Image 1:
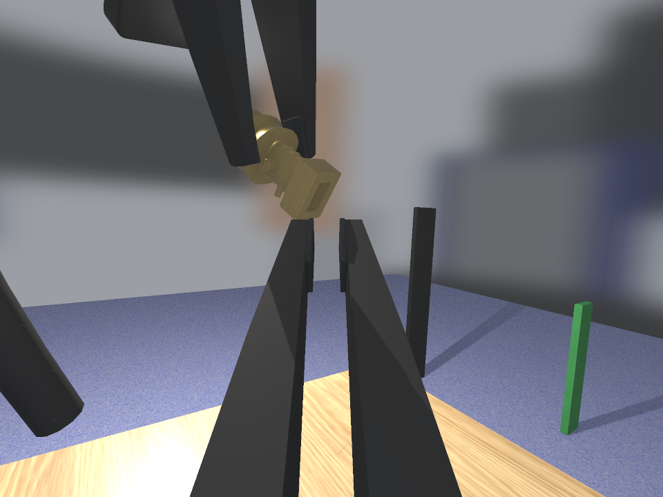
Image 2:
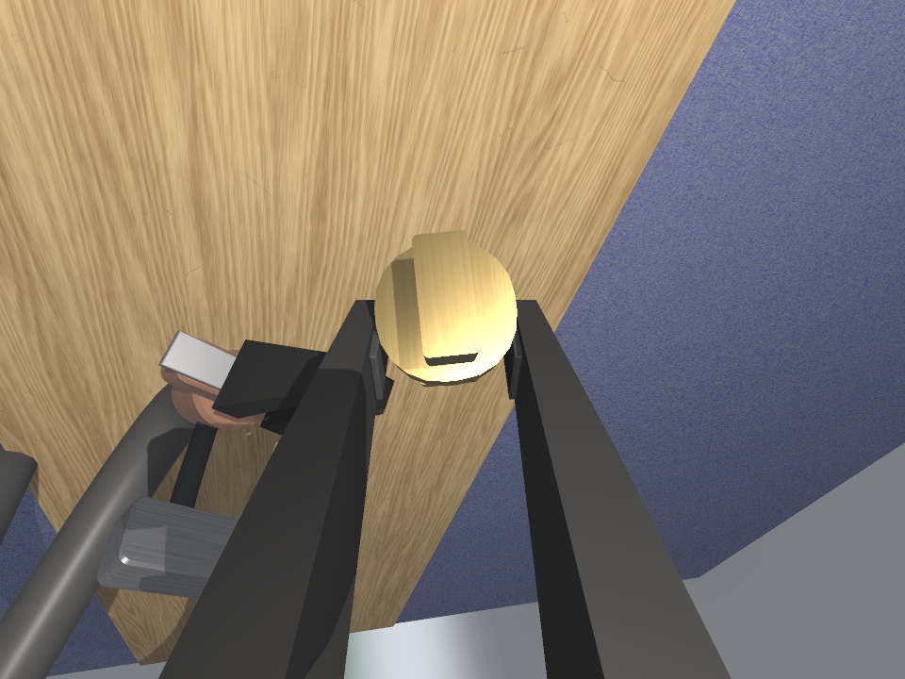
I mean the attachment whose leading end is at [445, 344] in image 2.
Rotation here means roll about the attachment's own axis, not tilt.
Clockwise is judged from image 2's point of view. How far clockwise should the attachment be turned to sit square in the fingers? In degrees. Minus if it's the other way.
+6
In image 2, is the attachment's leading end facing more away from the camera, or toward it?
away
